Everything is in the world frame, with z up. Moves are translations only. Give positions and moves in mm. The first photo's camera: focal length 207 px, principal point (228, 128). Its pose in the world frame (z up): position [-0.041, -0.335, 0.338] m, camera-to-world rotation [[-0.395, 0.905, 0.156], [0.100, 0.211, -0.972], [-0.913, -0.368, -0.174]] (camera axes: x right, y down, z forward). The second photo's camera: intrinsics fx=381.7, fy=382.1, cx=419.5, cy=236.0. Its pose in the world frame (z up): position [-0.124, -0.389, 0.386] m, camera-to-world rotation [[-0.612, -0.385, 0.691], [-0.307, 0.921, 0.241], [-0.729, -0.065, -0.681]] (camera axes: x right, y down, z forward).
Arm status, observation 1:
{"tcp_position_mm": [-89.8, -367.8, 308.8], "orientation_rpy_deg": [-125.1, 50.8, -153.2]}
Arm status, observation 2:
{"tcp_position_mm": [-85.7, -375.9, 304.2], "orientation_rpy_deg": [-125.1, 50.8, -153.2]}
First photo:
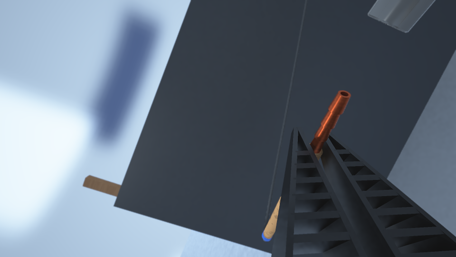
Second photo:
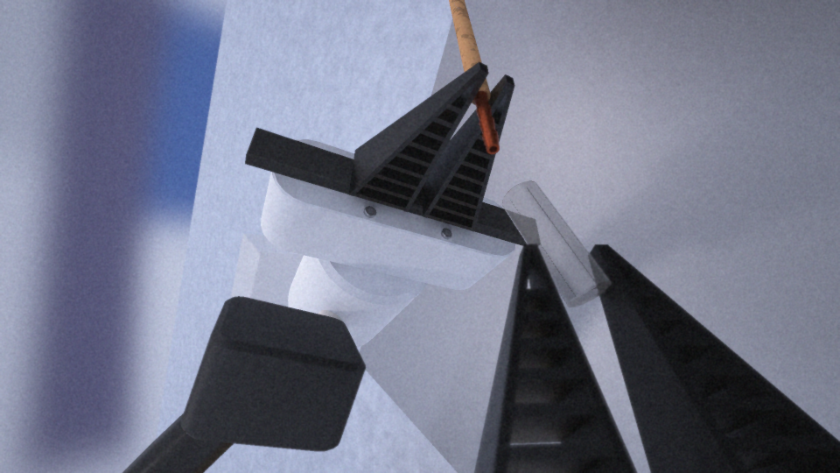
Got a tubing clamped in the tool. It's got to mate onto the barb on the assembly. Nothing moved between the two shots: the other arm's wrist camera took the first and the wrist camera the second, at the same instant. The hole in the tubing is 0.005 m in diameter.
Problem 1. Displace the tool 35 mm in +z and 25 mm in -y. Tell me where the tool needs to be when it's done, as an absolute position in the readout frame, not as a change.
[-85.7, -400.9, 339.2]
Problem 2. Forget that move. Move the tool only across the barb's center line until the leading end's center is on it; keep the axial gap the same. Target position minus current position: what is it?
[2.2, 1.7, 2.0]
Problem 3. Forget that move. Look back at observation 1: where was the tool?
[-89.8, -367.8, 308.8]
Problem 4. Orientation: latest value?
[-125.1, 50.8, -153.2]
